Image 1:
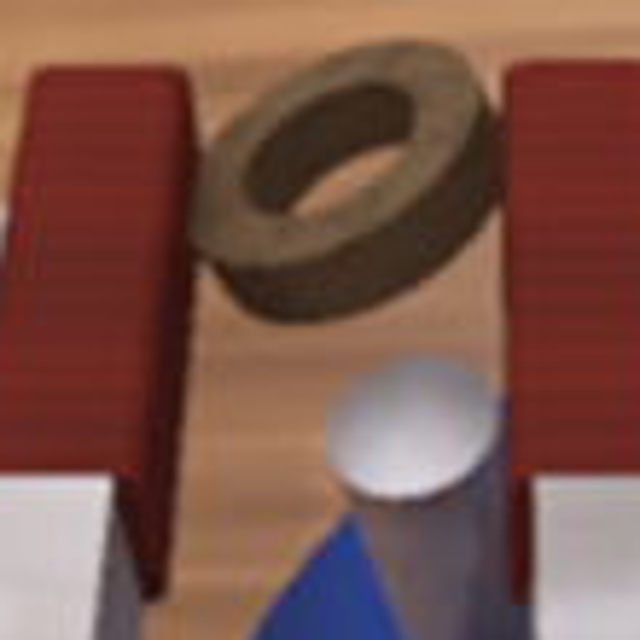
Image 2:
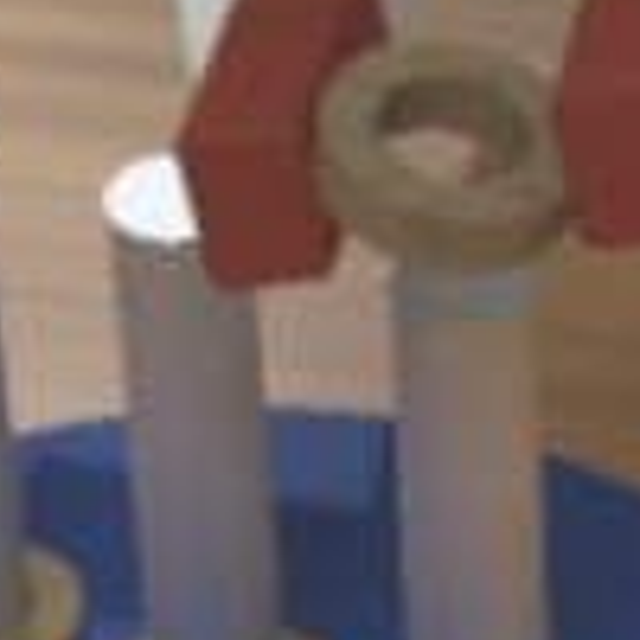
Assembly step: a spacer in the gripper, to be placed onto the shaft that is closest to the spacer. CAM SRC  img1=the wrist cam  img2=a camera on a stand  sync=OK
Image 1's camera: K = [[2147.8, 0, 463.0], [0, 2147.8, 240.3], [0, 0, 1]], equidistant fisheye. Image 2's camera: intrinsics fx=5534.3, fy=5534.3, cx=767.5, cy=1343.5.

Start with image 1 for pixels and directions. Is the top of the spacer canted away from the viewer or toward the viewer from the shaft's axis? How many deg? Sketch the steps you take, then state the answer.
Lower end at [366, 211]
10 mm back along its center line: [276, 62]
If it were straight, that would be at [316, 64]
The difference has a component of 19.5 px away from the viewer
At about 13.06 px/mm, that's 19.5 / 13.06 = 1.5 mm
Its top leans asin(1.5 / 10) = 9° that way, so its lower end points toward the viewer
Final answer: 9° away
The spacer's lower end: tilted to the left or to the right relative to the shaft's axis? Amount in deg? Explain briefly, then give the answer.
Lower end at [366, 211]
10 mm back along its center line: [276, 62]
If it were straight, that would be at [316, 64]
The difference has a component of 37.0 px to the left
At about 21.07 px/mm, that's 37.0 / 21.07 = 1.8 mm
Its top leans asin(1.8 / 10) = 10° that way, so its lower end points to the right
Final answer: 10° right
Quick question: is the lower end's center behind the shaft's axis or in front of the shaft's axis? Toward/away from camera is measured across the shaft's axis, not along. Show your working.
Image 1: lower end at [366, 211], shaft at [411, 425]
Image 2: lower end at [442, 185], shaft at [461, 283]
Let g be the gap along the axis, d the offset away from image 1's camera, and s the offset to the right in image 1
s ≈ 1.5 mm
In image 1 it looks 10.8 mm out along the axis: 0.66 g + 0.75 d - 0.01 s = 10.8
In image 2 it looks 5.9 mm out along the axis: 0.82 g - 0.57 d - 0.06 s = 5.9
Solving: g = 10.8 mm, d = 5.0 mm
Final answer: behind
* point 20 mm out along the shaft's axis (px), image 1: [312, 151]
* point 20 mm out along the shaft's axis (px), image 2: [449, 8]
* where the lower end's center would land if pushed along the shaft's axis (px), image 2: [449, 331]
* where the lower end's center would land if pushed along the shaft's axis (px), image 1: [414, 351]
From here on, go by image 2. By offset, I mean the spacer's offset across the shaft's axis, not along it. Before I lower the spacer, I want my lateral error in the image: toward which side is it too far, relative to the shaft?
The left.
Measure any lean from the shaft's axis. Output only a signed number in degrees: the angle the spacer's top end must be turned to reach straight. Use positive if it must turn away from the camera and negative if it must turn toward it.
8
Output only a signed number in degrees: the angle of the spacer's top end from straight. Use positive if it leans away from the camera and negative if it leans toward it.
-8
